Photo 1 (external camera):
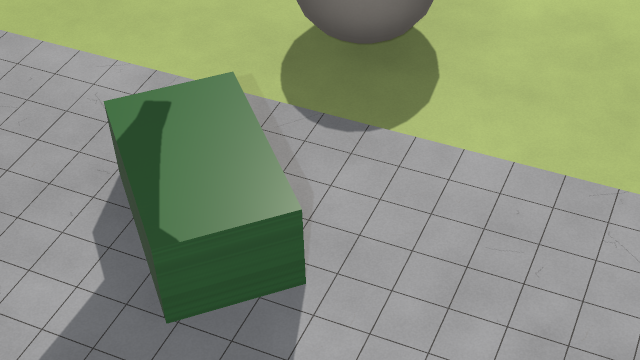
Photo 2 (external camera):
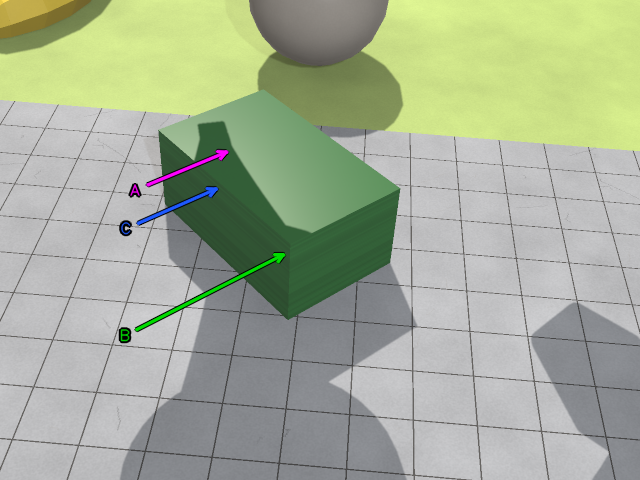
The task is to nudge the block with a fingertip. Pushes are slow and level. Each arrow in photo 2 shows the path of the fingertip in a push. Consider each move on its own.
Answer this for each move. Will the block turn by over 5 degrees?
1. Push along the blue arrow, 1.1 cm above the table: Yes
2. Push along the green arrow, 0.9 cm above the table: Yes
